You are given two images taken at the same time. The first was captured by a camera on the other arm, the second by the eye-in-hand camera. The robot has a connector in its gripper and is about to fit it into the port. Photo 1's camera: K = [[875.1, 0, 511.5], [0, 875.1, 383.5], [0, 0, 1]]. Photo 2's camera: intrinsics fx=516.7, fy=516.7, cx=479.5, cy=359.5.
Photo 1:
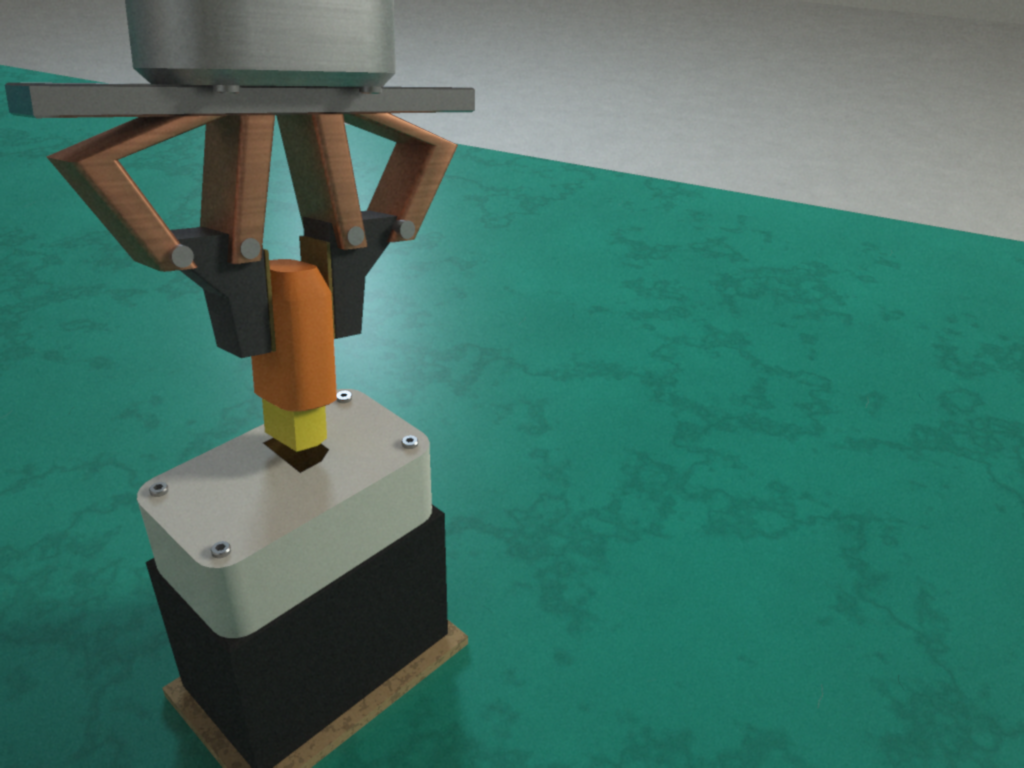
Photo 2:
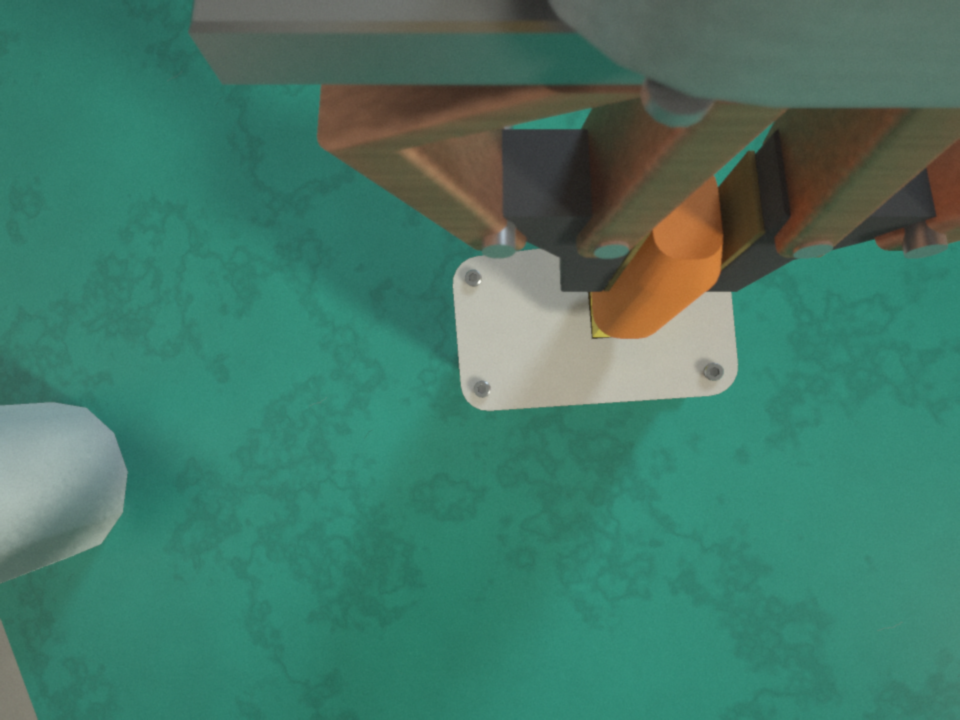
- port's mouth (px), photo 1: (298, 448)
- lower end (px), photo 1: (298, 437)
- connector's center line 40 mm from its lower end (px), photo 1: (287, 281)
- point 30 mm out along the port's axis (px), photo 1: (284, 349)
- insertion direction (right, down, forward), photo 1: [-0.02, 0.82, 0.57]
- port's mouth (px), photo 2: (611, 302)
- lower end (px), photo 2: (612, 304)
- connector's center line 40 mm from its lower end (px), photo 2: (675, 222)
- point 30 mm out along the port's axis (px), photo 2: (623, 283)
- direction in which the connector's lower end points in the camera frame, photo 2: [0.00, 0.22, 0.98]
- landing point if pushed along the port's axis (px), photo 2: (611, 306)
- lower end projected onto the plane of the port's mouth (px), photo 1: (300, 450)
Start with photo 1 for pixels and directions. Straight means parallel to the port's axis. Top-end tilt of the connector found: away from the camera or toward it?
The top end is tilted 15° away from the camera.
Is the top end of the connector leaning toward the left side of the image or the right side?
Right side
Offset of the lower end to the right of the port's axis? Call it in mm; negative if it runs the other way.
0.3
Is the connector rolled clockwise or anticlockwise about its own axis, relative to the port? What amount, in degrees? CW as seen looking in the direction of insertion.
clockwise, 4°
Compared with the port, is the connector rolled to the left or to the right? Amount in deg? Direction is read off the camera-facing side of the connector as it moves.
left, 4°
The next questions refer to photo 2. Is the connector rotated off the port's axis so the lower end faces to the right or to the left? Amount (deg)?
left, 10°
